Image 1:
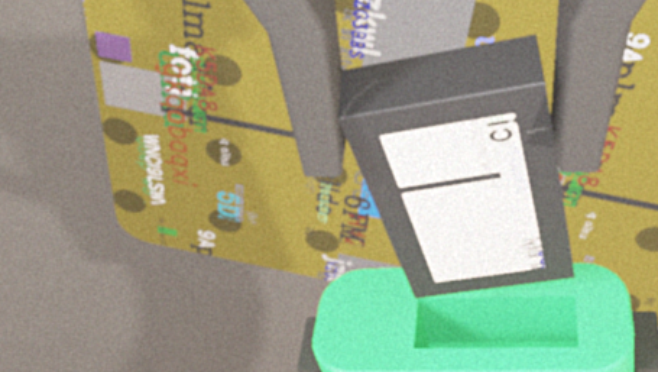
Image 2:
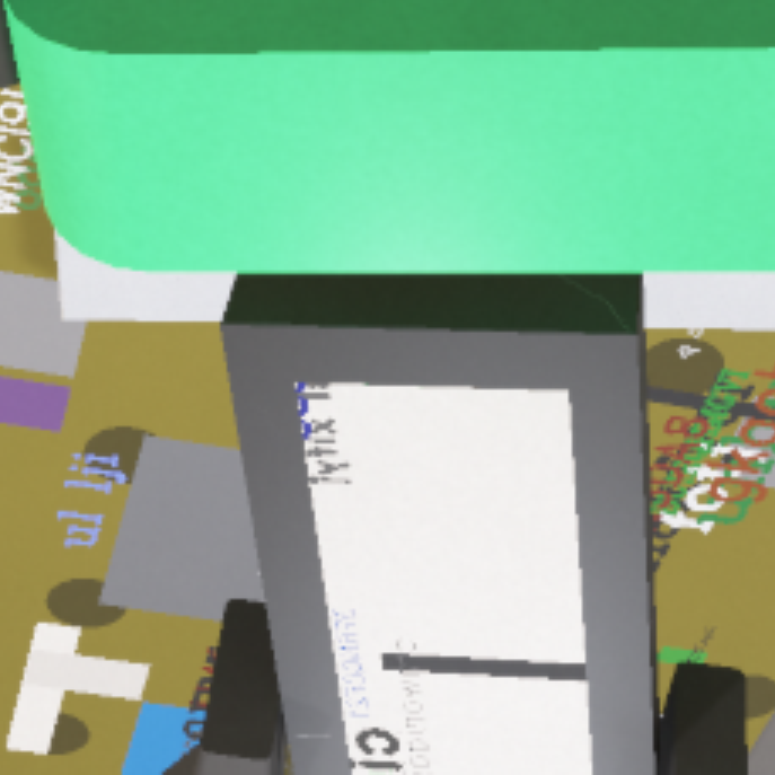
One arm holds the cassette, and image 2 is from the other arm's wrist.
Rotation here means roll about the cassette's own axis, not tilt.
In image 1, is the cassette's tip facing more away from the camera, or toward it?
Away
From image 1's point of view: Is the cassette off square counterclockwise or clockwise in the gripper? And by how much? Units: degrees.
3° counterclockwise
